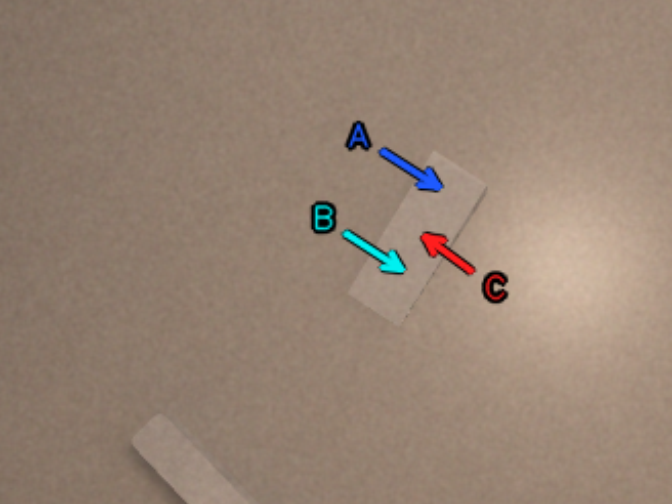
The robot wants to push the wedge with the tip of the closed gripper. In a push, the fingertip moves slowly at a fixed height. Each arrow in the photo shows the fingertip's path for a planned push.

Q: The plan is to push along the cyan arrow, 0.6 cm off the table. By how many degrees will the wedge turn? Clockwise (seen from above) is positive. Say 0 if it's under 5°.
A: -27
